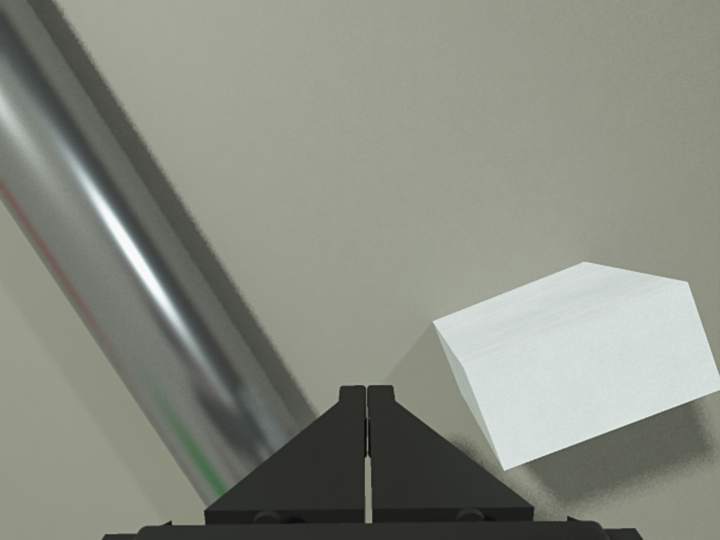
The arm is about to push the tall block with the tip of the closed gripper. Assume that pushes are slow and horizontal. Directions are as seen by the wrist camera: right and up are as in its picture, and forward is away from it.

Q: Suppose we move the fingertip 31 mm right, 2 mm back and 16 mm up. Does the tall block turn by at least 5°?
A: Yes.

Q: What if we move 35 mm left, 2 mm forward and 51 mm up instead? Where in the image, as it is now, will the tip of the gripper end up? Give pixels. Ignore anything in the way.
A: (250, 233)

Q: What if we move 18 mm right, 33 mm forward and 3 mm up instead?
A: (413, 371)

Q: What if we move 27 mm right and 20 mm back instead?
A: (473, 424)

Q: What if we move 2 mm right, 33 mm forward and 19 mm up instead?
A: (370, 327)
